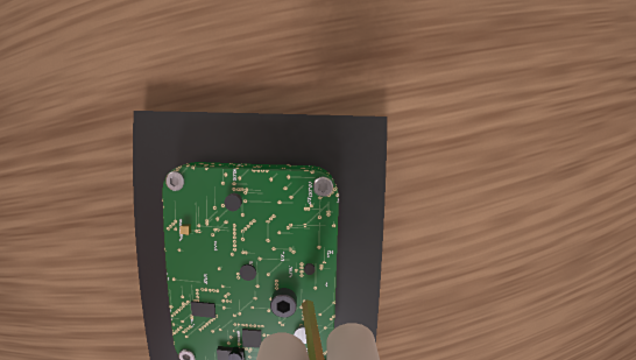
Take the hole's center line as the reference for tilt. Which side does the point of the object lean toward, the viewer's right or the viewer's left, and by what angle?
The viewer's left, 4°
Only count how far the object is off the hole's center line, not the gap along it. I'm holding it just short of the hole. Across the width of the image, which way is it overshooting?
To the right.
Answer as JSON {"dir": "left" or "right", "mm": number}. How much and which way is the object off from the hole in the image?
{"dir": "right", "mm": 8.4}
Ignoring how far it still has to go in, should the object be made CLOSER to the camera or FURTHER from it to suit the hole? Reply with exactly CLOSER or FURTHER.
FURTHER
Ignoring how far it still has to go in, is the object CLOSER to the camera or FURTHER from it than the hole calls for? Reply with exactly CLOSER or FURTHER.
CLOSER
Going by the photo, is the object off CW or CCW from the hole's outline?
It's off 11° CCW.
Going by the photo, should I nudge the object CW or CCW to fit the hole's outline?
Nudge it 11° CW.
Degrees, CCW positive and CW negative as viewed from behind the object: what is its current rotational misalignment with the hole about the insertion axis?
11°
